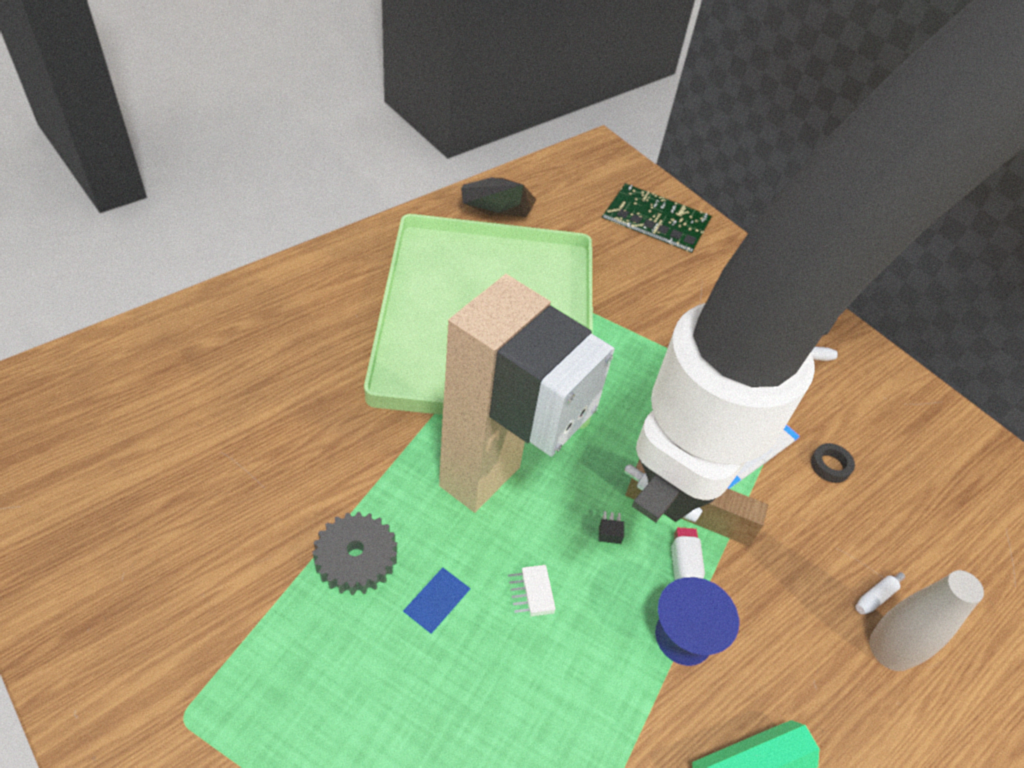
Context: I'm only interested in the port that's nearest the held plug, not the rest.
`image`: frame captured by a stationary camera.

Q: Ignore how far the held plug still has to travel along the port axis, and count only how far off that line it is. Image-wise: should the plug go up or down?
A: Up
